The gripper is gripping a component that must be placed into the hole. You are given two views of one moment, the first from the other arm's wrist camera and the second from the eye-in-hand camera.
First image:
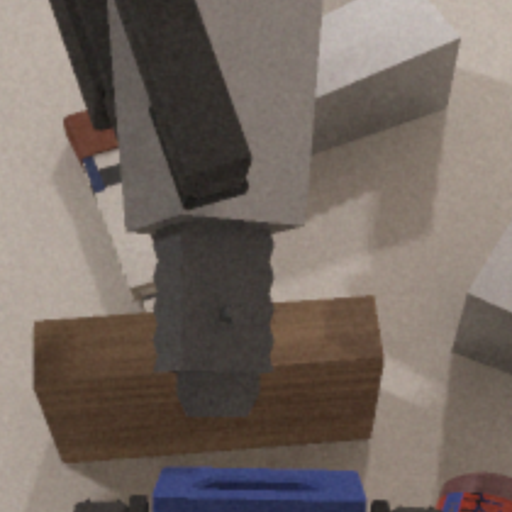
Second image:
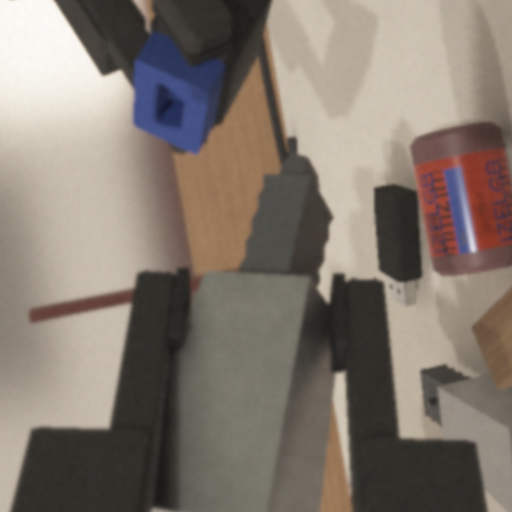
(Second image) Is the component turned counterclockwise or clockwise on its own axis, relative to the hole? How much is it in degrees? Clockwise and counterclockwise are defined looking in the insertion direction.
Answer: 30° counterclockwise
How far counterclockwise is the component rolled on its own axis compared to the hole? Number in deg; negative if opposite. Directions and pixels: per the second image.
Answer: +30
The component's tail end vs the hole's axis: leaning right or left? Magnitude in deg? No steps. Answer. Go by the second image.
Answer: 10° right
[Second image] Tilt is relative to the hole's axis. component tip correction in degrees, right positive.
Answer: 10
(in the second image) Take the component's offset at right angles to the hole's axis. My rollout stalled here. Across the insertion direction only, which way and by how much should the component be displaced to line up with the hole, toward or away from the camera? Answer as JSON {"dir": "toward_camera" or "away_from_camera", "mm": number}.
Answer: {"dir": "away_from_camera", "mm": 10.8}
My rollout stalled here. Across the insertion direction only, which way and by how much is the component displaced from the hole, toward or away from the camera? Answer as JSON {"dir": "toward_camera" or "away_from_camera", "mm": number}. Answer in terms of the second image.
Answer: {"dir": "toward_camera", "mm": 10.8}
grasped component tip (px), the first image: [213, 416]
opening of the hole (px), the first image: [259, 483]
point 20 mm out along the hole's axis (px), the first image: [263, 327]
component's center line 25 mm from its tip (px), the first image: [213, 254]
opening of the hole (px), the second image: [168, 110]
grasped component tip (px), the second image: [306, 167]
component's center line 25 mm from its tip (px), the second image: [280, 279]
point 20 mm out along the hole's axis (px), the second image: [124, 186]
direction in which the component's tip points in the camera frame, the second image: [0.21, -0.88, 0.43]
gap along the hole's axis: 2.6 mm
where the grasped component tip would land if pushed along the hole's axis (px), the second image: [311, 157]
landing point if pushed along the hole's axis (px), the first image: [213, 432]
